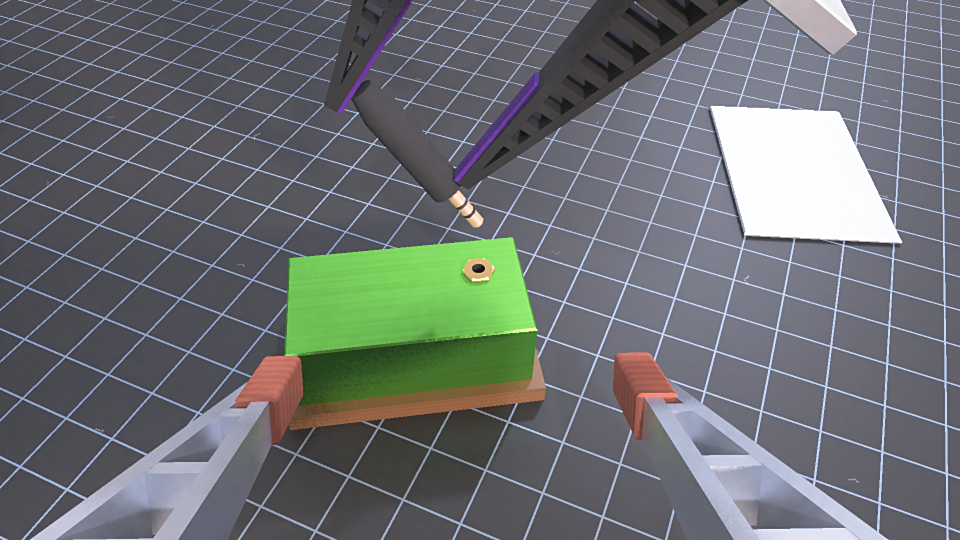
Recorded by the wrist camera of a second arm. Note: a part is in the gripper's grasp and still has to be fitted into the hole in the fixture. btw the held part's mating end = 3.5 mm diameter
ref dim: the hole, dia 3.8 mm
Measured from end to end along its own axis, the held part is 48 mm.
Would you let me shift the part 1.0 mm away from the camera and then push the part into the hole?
Not yet. Swing the part's tail end 34.8° right and 2.5° toward the camera, pivoting on its tip. Then make that move, and slide it straight in.
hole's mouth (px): (478, 268)
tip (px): (478, 223)
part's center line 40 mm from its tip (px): (382, 114)
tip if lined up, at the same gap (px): (479, 221)
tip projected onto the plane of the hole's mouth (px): (478, 271)
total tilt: 34.9°
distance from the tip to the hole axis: 1.0 mm
